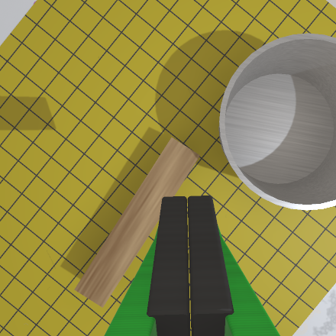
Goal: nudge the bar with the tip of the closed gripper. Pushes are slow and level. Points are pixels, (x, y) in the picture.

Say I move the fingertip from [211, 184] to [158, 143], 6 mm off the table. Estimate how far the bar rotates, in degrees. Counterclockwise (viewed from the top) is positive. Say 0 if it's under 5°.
28
